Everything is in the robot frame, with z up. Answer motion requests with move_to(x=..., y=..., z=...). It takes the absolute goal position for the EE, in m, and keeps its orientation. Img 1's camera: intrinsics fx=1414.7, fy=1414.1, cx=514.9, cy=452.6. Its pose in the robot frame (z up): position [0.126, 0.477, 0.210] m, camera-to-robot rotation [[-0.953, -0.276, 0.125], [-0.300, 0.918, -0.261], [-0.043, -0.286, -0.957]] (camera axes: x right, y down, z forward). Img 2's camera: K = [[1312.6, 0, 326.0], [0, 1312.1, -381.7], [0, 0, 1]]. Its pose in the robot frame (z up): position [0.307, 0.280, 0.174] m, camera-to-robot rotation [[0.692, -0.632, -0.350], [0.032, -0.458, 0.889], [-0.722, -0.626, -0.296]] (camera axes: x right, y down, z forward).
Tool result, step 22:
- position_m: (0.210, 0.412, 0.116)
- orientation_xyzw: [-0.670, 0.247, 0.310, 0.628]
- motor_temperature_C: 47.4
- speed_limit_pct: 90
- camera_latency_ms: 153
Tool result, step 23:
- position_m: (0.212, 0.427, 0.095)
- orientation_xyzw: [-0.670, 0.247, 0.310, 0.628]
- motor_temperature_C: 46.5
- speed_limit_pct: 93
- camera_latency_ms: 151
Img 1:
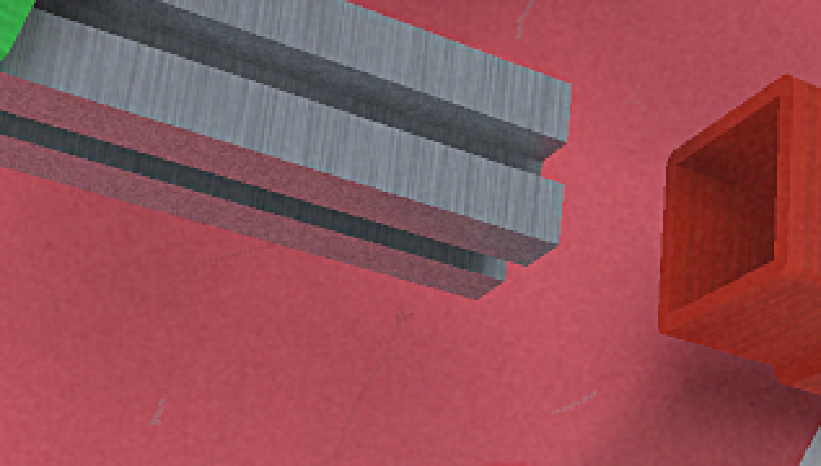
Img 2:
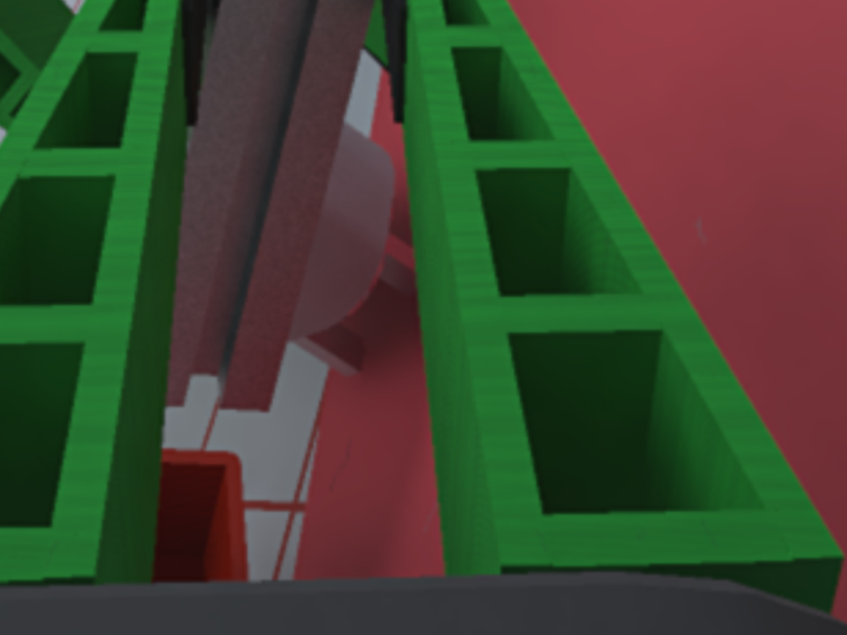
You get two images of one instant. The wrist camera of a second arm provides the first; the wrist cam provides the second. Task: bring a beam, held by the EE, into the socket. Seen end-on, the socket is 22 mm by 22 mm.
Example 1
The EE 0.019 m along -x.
move_to(x=0.193, y=0.427, z=0.095)
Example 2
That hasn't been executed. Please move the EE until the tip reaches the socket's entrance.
move_to(x=0.190, y=0.415, z=0.082)
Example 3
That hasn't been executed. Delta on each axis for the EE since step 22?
(0.002, 0.015, -0.021)
